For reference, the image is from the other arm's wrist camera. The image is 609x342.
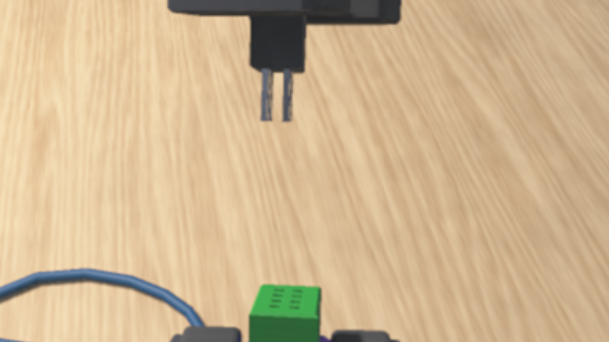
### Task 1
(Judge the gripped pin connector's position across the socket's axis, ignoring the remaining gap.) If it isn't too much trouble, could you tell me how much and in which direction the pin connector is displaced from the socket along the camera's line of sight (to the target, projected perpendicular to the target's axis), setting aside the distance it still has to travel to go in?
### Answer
3 mm toward the camera
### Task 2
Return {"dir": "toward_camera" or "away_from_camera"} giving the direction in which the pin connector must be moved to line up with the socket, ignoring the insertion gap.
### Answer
{"dir": "away_from_camera"}
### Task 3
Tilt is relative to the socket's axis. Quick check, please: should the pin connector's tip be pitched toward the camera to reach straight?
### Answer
No
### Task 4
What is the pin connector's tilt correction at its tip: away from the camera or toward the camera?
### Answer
The tip needs 3° away from the camera.
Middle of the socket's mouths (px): (287, 297)
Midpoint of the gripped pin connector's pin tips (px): (277, 121)
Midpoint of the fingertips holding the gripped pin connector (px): (294, 18)
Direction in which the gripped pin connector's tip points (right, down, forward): [-0.03, 1.00, 0.07]
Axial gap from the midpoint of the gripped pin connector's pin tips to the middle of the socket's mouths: 23 mm
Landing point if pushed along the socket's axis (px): (273, 304)
